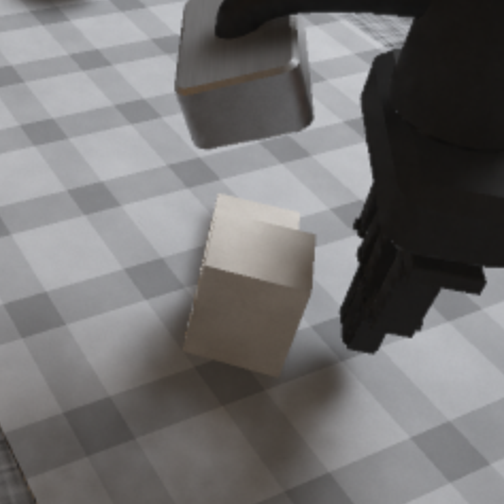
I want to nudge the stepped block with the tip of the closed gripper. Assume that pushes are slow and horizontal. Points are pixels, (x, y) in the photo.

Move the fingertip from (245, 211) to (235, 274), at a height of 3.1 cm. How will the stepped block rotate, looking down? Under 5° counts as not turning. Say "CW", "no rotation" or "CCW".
CCW
